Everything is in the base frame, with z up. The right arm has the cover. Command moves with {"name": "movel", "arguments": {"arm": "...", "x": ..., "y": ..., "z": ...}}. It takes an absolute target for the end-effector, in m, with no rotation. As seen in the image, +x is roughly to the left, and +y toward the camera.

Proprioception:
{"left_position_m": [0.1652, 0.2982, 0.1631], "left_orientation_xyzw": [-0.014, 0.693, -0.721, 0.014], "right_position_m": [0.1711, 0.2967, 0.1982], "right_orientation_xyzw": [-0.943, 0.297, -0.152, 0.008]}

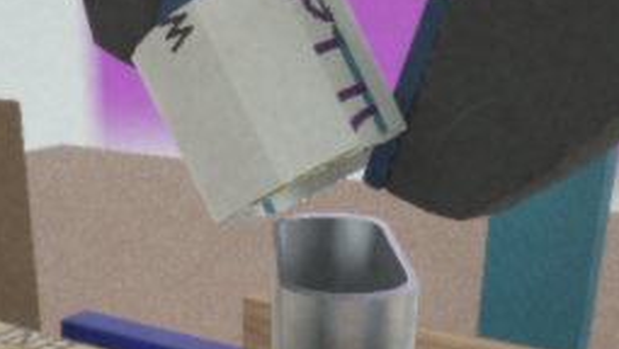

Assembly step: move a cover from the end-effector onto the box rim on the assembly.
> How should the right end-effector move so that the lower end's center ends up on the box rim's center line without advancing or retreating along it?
{"name": "movel", "arguments": {"arm": "right", "x": 0.1689, "y": 0.2957, "z": 0.1982}}
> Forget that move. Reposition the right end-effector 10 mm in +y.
{"name": "movel", "arguments": {"arm": "right", "x": 0.1711, "y": 0.3067, "z": 0.1982}}
